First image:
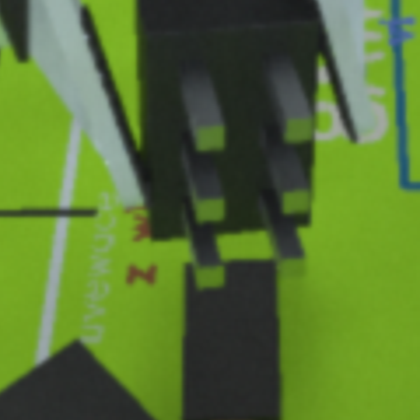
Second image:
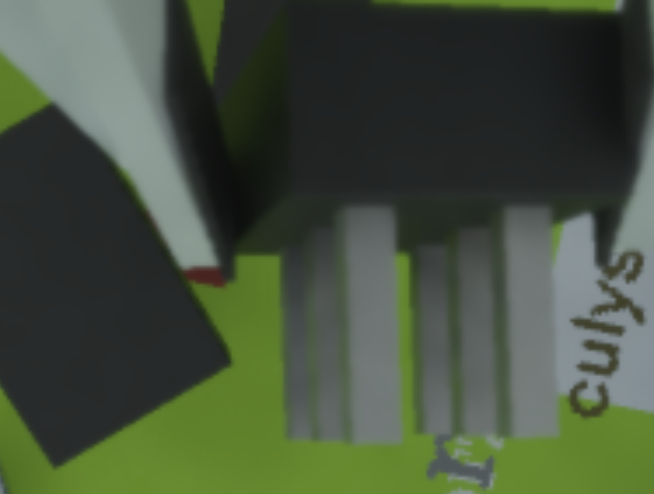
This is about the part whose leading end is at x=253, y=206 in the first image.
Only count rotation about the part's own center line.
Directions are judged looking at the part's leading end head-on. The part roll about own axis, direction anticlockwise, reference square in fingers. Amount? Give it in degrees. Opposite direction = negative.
-15
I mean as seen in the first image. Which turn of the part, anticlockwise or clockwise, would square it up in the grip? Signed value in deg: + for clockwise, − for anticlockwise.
-15
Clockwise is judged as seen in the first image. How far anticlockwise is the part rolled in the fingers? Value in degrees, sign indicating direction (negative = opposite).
-15
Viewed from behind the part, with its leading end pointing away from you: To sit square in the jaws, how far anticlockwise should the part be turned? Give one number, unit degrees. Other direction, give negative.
-15
